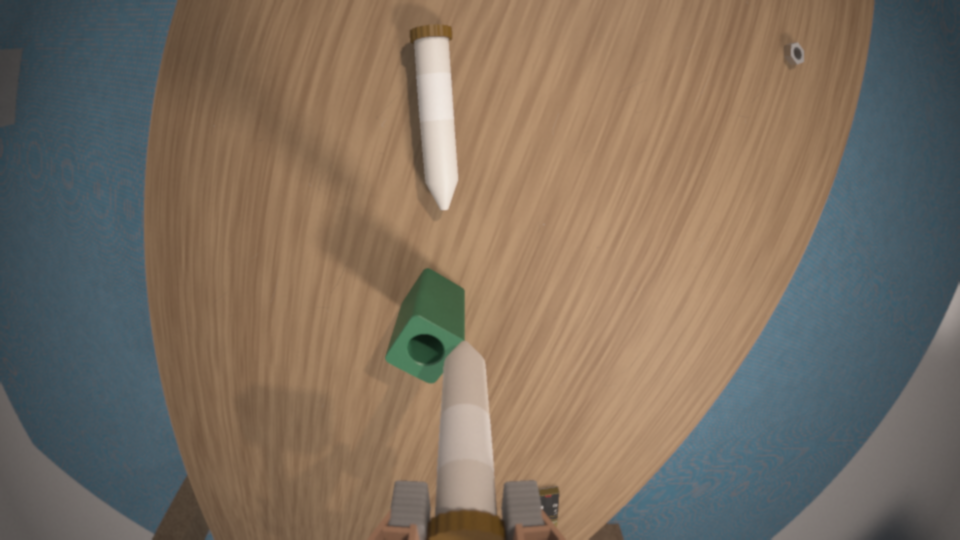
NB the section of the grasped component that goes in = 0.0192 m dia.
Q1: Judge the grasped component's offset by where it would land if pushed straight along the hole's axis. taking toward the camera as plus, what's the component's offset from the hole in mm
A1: +14 mm
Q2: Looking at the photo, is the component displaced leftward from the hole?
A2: No
